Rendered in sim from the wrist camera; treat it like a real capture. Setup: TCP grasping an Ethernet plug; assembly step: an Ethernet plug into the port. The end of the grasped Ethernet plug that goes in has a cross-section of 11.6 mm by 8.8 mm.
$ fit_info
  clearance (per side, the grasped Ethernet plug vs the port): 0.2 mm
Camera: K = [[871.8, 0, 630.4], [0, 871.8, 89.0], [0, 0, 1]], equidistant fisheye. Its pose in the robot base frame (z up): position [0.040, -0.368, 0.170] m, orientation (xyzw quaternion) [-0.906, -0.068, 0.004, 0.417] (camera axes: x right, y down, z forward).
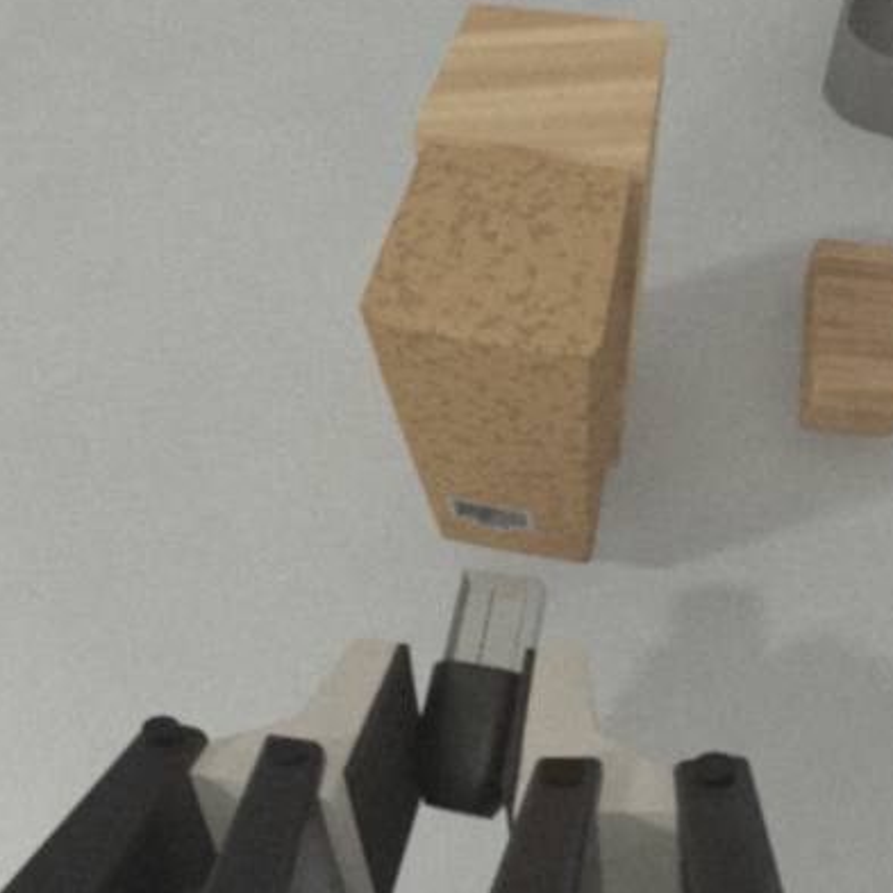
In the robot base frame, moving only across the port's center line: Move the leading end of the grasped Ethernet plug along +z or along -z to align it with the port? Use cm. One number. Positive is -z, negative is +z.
0.68
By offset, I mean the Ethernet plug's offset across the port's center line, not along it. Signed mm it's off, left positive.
-4.6 mm
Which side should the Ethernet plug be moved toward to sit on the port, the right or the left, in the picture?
left
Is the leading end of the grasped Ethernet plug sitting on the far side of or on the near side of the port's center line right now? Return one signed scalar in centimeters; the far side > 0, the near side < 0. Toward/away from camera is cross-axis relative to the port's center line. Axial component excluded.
-0.75
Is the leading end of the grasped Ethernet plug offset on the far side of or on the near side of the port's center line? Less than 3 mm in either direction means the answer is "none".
near side
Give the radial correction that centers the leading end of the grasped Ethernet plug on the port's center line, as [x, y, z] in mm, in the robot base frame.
[-5.6, 0.0, -6.8]
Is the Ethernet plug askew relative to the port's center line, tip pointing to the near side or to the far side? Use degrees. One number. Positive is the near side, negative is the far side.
-3
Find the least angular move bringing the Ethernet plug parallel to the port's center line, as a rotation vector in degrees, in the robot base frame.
[3, 0, 0]
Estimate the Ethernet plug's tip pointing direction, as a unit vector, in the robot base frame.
[-0.01, 1.00, -0.05]
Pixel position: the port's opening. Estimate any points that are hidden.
[490, 514]
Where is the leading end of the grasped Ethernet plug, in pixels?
[506, 580]
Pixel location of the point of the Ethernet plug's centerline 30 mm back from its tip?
[466, 772]
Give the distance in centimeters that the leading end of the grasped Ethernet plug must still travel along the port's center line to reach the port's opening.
1.27 cm
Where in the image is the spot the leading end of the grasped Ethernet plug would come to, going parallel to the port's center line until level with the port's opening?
[522, 505]
